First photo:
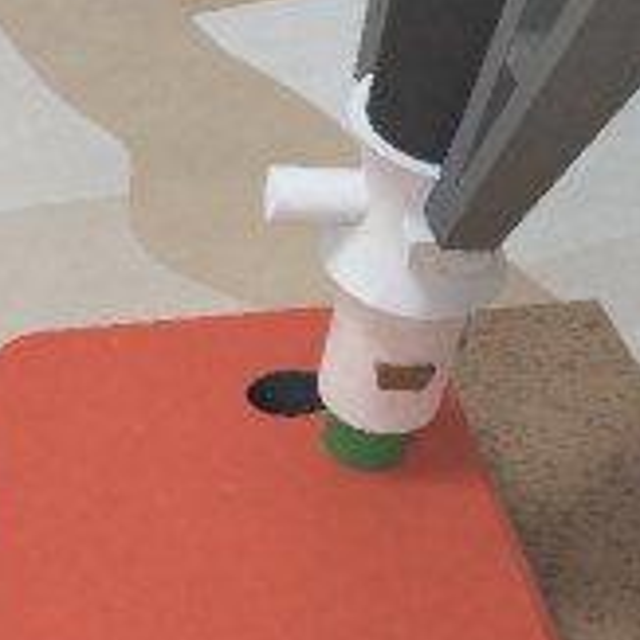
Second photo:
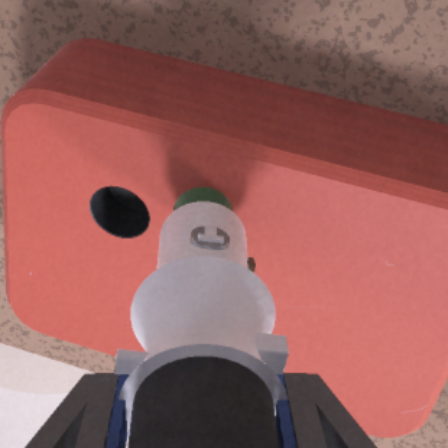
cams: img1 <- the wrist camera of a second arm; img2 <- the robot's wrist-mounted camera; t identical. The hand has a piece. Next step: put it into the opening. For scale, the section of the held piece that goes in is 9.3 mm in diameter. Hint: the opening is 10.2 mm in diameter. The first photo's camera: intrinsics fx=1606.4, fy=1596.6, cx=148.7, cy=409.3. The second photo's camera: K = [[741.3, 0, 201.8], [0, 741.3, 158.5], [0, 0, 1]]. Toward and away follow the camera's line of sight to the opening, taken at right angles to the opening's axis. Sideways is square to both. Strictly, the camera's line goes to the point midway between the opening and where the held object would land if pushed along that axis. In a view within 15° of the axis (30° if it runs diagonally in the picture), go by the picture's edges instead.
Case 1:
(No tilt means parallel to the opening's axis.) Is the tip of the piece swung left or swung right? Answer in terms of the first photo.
It's swung left.

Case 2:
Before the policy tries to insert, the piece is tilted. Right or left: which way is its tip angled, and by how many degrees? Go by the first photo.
Left, 10 degrees

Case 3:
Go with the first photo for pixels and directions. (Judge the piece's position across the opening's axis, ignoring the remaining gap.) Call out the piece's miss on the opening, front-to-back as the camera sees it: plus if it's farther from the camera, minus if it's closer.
-13.0 mm

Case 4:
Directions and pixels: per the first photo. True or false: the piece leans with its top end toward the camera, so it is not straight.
True

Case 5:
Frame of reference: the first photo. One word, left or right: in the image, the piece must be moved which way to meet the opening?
left

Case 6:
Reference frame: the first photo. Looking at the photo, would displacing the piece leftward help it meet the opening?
Yes
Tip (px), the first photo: [364, 442]
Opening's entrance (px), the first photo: [292, 392]
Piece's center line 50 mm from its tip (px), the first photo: [471, 35]
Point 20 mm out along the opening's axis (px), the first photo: [287, 234]
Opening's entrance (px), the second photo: [119, 212]
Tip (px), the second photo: [202, 211]
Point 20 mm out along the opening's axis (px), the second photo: [70, 294]
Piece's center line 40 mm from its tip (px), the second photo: [203, 400]
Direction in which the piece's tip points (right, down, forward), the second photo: [0.00, -0.44, 0.90]
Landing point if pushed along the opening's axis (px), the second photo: [205, 206]
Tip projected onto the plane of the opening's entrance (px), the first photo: [364, 453]
